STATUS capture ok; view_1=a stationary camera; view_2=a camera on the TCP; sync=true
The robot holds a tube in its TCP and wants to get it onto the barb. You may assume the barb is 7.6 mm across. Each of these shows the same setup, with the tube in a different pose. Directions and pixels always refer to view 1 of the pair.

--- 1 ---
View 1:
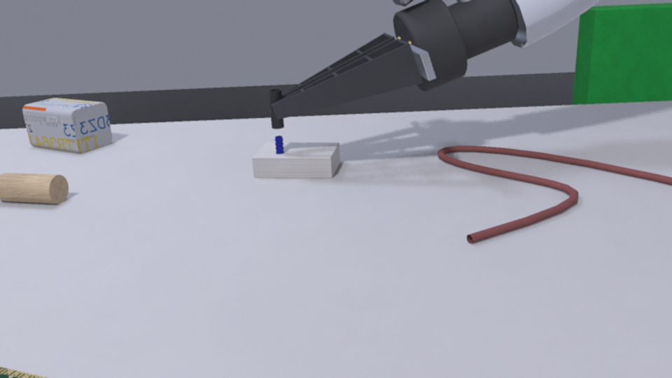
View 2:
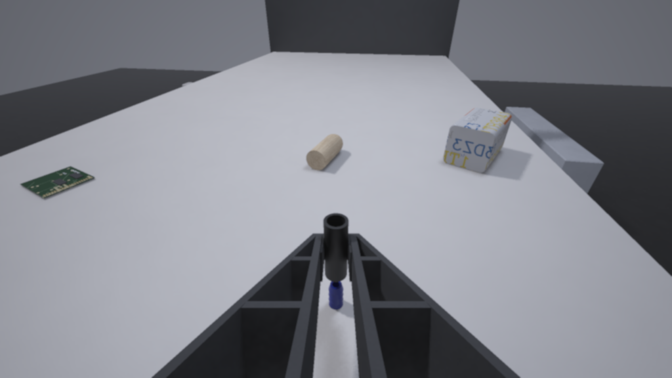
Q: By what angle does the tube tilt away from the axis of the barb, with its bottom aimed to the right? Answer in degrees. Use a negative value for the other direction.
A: 0.0

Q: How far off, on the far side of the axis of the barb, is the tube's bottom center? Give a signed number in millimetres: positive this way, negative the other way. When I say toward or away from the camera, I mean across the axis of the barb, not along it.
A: 0.0
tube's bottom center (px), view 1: (277, 127)

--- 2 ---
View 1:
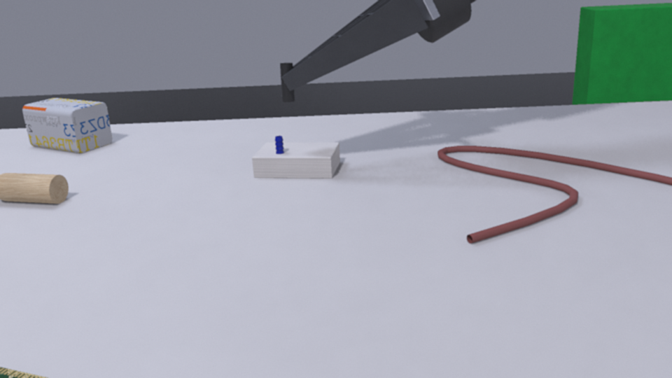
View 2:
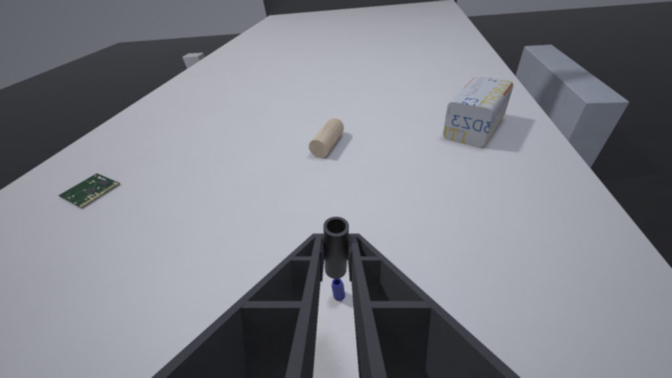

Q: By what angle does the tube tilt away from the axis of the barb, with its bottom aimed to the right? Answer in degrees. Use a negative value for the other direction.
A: -0.8

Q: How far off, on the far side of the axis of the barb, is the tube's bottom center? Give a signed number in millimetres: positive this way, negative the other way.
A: 2.7
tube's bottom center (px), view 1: (288, 101)

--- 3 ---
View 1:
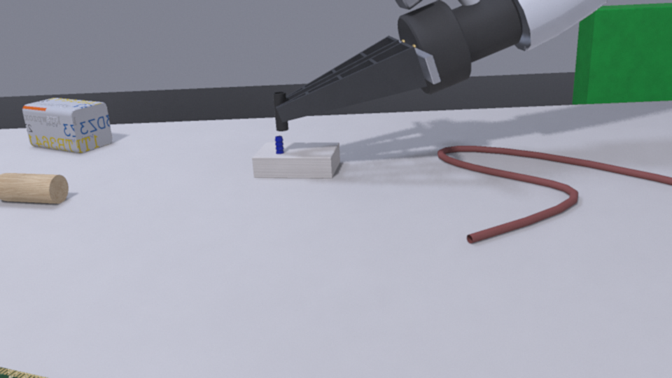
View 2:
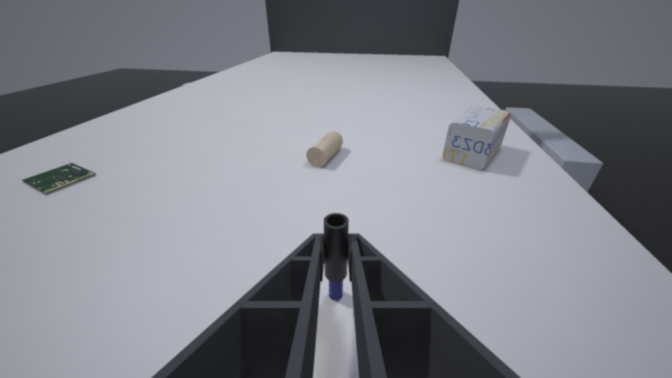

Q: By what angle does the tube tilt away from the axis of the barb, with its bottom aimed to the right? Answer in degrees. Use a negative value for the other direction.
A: 0.4

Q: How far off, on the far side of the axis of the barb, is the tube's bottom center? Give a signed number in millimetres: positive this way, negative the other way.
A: 0.2
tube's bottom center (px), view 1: (282, 130)

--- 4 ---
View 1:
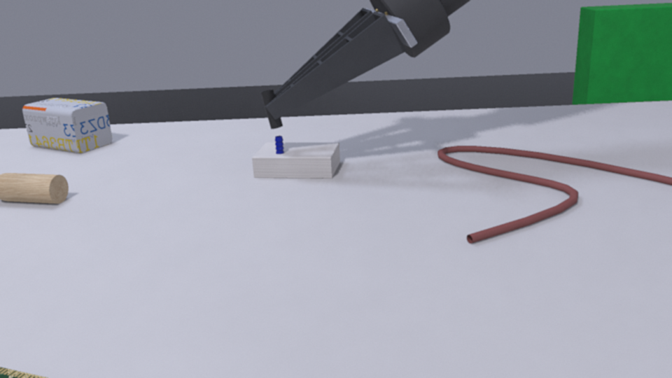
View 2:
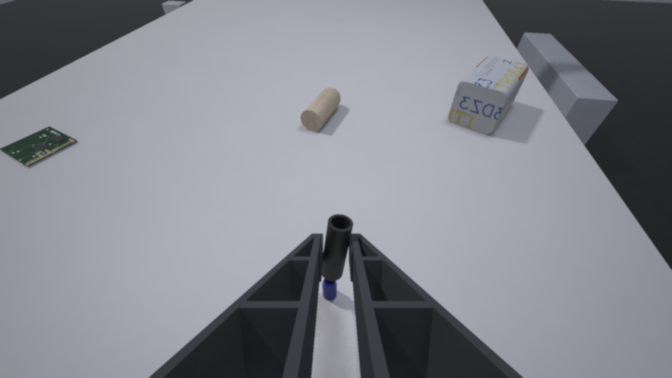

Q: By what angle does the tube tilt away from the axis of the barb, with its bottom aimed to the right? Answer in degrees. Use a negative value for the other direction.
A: 10.7

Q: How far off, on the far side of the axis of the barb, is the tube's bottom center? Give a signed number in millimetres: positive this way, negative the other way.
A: 1.2
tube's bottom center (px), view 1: (277, 127)
